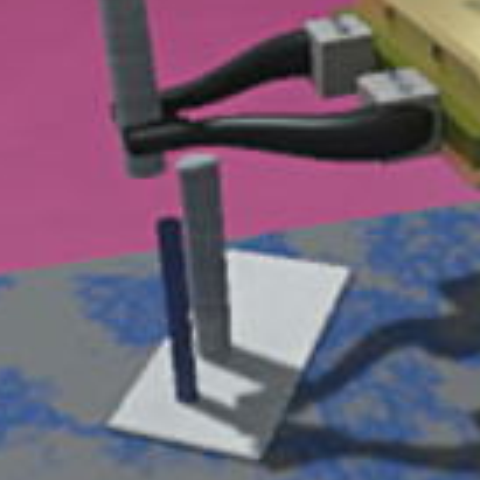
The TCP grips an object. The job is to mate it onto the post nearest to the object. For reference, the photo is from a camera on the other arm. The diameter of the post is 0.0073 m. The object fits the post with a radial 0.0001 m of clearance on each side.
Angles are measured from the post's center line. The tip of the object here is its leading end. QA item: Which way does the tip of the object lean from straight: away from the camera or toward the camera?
The tip leans 9° toward the camera.

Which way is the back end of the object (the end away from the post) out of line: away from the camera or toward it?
Away from the camera

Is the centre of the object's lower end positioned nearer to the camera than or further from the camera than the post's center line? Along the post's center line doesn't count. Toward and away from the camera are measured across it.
Further

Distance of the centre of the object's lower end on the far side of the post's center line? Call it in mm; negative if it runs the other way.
5.5

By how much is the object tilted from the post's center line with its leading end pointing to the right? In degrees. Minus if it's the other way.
1
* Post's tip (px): (168, 223)
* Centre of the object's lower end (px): (146, 171)
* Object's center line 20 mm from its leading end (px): (136, 102)
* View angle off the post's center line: 59 degrees
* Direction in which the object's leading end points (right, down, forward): [0.09, 0.93, 0.35]
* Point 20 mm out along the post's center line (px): (161, 159)
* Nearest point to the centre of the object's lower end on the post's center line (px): (163, 179)
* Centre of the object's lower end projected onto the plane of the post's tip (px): (151, 214)
